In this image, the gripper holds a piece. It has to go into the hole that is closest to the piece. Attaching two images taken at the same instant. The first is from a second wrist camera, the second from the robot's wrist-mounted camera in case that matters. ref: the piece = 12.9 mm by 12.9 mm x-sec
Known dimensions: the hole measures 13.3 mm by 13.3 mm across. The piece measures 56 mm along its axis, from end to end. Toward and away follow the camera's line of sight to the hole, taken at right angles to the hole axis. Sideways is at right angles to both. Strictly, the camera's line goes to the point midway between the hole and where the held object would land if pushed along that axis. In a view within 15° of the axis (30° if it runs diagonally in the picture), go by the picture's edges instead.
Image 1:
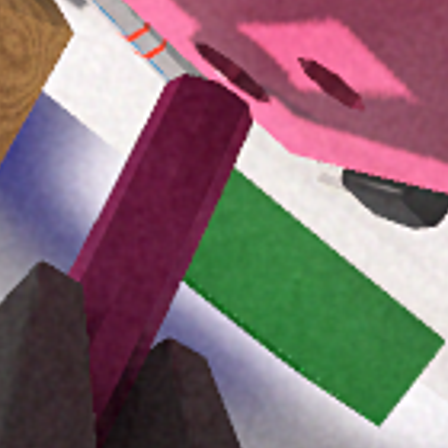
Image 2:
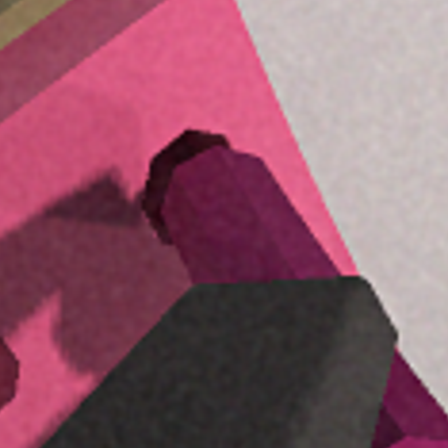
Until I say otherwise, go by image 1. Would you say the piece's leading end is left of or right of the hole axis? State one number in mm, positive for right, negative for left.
0
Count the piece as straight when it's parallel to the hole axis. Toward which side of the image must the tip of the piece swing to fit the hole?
Right
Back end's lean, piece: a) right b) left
a
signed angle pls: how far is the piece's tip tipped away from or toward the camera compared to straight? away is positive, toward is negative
+18°
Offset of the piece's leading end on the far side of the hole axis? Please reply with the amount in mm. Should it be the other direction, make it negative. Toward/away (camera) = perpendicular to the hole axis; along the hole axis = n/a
0
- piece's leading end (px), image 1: (209, 102)
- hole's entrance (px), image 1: (232, 74)
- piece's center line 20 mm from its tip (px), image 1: (153, 220)
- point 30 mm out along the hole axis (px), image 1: (97, 234)
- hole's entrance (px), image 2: (194, 189)
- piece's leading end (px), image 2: (221, 204)
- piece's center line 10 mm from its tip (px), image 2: (244, 244)
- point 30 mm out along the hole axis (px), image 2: (370, 282)
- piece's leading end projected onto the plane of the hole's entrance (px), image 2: (194, 189)
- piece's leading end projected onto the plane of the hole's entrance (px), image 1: (232, 74)
